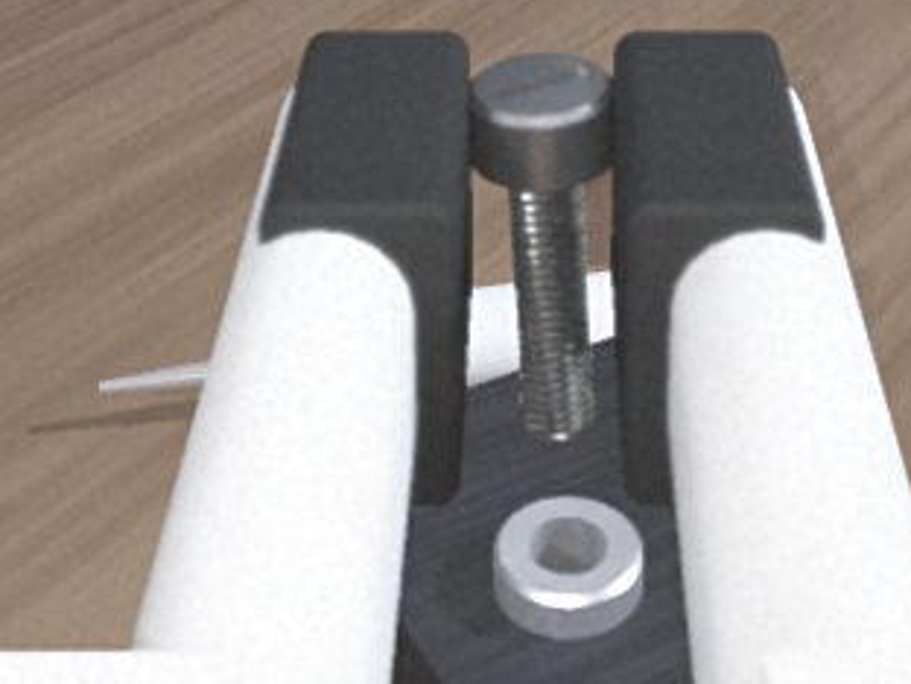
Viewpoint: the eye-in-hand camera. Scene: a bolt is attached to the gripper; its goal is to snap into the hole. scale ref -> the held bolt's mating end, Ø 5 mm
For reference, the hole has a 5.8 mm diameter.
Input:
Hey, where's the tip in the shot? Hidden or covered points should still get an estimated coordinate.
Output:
(558, 418)
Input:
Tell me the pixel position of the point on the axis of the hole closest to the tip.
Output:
(568, 403)
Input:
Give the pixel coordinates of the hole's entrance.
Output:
(567, 545)
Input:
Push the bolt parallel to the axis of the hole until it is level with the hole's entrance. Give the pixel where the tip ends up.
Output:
(557, 561)
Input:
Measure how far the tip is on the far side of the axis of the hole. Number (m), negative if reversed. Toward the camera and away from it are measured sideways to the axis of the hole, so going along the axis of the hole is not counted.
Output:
-0.0016
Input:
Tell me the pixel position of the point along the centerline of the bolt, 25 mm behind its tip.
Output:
(540, 91)
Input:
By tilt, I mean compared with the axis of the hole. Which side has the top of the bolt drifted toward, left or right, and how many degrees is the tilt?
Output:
Left, 2.8°
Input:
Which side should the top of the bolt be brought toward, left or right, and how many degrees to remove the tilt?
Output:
Right, 2.8°
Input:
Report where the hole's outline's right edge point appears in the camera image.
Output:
(608, 545)
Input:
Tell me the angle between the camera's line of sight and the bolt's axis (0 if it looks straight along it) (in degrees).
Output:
51.8°
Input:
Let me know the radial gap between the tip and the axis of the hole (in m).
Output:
0.0017 m
